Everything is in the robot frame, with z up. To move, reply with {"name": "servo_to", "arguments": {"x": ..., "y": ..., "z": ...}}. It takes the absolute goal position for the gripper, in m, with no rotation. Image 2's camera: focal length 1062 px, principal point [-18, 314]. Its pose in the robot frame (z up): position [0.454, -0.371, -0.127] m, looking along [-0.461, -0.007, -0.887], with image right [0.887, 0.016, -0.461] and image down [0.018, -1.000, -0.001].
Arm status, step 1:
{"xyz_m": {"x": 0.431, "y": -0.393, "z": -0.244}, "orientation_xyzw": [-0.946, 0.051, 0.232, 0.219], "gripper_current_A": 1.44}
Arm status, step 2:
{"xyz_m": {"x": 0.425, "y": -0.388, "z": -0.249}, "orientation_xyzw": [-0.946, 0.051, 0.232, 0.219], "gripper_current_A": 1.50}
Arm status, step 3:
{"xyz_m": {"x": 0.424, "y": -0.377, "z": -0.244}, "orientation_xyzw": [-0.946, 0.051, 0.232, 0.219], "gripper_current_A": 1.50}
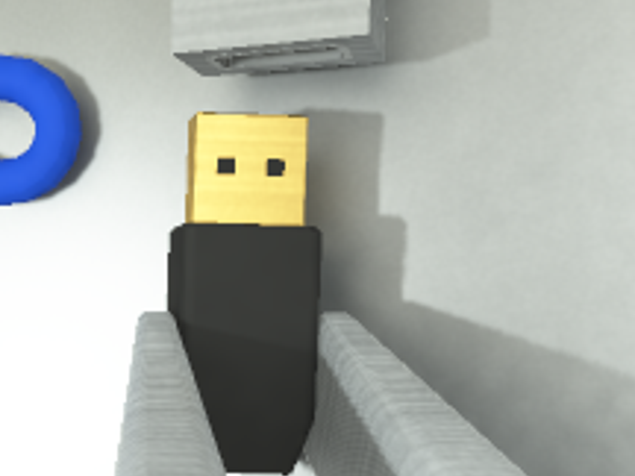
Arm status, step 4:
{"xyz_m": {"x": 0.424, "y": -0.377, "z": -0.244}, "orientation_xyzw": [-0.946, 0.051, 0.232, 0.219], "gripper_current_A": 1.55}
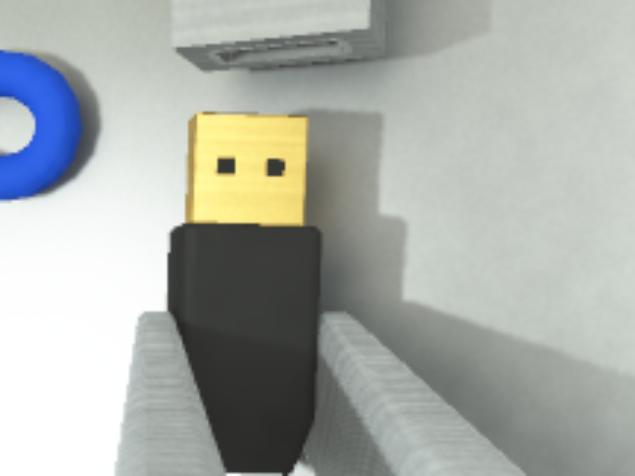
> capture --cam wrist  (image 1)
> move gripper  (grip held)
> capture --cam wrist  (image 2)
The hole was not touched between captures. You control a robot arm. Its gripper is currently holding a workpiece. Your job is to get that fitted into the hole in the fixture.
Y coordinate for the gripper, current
-0.377
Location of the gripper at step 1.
{"x": 0.431, "y": -0.393, "z": -0.244}
